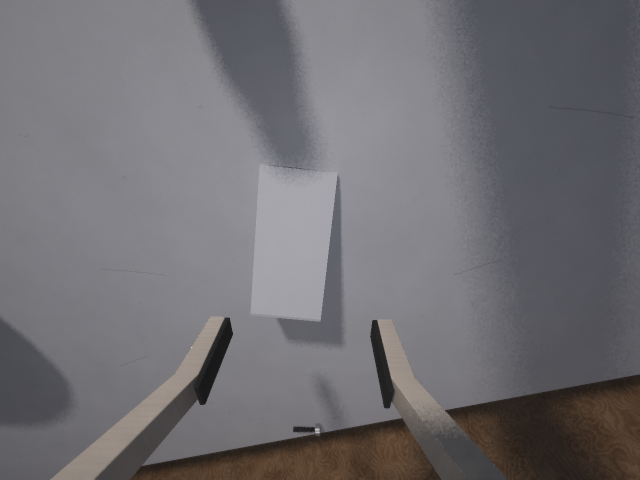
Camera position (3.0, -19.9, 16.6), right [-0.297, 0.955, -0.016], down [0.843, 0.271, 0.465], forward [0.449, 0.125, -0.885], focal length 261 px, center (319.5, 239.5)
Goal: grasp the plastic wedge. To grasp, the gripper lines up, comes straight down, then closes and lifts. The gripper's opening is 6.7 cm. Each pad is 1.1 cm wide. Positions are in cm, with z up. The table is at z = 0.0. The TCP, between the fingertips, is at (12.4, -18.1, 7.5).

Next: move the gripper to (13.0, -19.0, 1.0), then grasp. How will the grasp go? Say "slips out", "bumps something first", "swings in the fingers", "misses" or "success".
success
